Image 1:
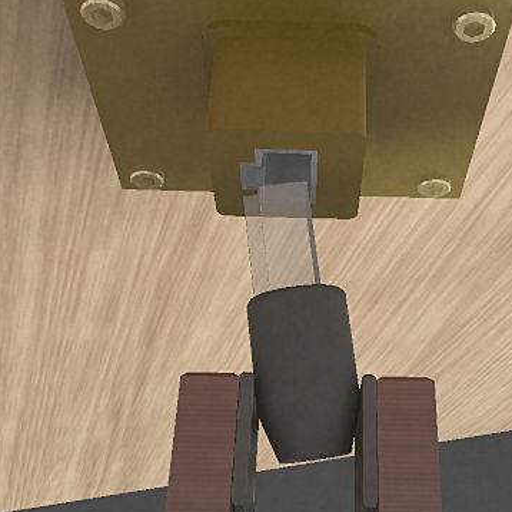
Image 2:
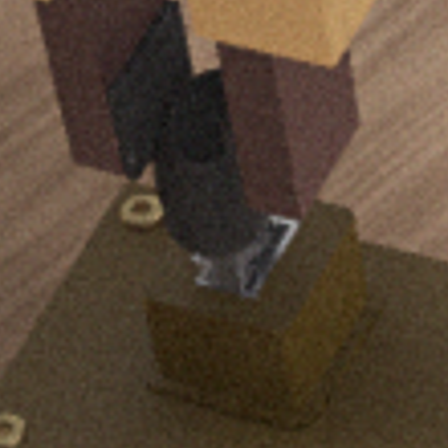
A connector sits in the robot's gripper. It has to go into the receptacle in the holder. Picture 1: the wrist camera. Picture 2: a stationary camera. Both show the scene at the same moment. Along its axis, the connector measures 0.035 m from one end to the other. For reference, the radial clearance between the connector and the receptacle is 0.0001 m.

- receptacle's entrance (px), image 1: (286, 177)
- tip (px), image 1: (282, 196)
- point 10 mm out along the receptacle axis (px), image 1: (283, 239)
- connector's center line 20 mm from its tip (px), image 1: (300, 337)
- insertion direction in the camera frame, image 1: [0.01, -0.84, 0.55]
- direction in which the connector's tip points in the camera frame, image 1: [-0.14, -0.93, 0.34]
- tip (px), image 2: (236, 248)
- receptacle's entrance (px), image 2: (247, 252)
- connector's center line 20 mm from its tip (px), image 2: (222, 175)
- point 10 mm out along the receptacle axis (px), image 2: (236, 200)
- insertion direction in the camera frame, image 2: [0.24, 0.54, 0.81]
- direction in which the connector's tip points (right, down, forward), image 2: [0.21, 0.30, 0.93]
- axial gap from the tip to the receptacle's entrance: 2 mm
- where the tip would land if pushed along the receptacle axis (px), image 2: (239, 260)
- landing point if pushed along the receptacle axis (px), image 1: (283, 183)
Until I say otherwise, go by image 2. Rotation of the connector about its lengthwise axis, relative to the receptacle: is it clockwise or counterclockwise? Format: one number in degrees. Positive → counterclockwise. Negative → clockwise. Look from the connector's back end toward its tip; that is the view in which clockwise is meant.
0
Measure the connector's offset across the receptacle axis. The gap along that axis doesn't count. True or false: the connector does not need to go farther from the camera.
False
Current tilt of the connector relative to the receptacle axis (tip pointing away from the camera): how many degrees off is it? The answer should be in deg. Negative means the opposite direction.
16
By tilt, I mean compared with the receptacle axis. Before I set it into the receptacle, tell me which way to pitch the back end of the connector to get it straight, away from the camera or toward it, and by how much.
Away from the camera by 16°
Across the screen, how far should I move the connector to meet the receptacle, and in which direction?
1 mm to the right
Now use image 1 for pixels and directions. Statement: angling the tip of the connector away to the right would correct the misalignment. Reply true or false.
true
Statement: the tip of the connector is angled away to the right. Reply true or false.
false
